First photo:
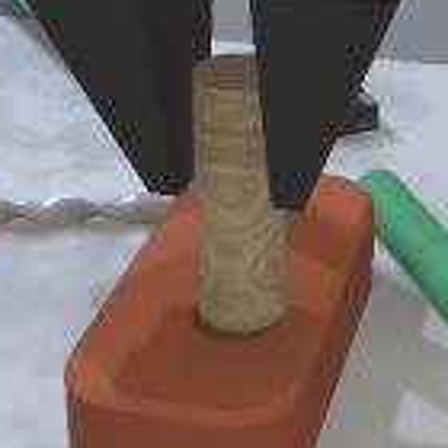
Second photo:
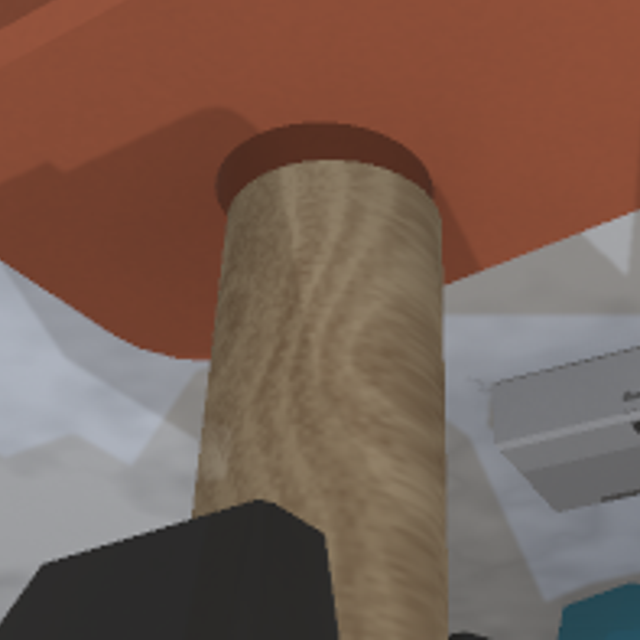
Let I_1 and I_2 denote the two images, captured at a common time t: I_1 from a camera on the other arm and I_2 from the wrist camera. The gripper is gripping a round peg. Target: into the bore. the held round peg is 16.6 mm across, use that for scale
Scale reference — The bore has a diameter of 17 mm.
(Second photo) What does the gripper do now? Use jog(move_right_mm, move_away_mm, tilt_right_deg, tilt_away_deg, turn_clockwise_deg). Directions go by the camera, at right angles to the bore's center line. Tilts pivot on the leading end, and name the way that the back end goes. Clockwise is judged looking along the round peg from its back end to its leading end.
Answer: jog(-0.9, -1.1, 0, 0, 0)
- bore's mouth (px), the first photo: (234, 315)
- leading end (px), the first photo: (241, 305)
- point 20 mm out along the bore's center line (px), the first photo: (233, 223)
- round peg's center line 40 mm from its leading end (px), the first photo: (238, 115)
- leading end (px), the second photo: (334, 227)
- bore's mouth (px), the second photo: (324, 192)
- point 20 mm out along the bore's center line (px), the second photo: (310, 440)
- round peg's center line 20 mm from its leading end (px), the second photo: (321, 483)
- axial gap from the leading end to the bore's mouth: 2 mm
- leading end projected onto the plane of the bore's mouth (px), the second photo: (335, 201)
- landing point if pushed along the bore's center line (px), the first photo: (241, 316)
